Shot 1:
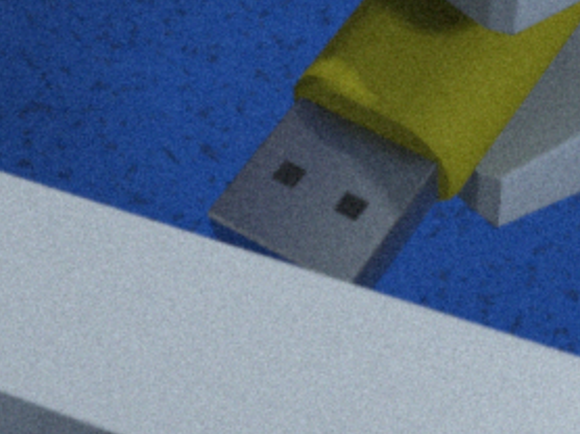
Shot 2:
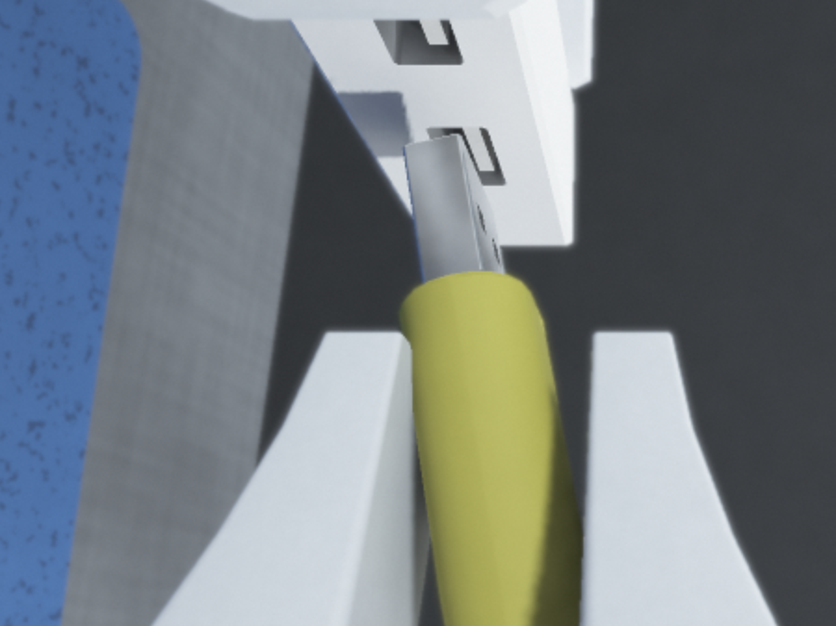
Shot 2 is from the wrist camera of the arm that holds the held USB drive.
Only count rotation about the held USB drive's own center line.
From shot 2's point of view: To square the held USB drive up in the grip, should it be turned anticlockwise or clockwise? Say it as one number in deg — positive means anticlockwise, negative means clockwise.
-4.3
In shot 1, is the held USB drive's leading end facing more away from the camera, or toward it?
Toward
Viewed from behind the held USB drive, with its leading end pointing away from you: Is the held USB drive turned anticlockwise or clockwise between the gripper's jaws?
Anticlockwise
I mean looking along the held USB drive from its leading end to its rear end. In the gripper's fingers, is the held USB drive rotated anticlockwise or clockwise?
Clockwise
